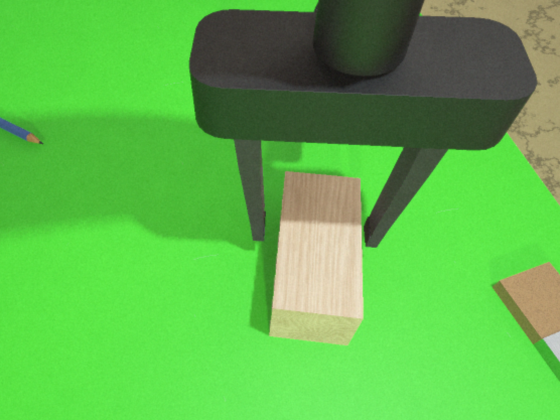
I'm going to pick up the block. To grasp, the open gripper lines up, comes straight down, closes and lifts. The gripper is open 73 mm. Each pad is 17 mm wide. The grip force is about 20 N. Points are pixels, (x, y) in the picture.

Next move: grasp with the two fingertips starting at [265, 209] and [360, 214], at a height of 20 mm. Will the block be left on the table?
No
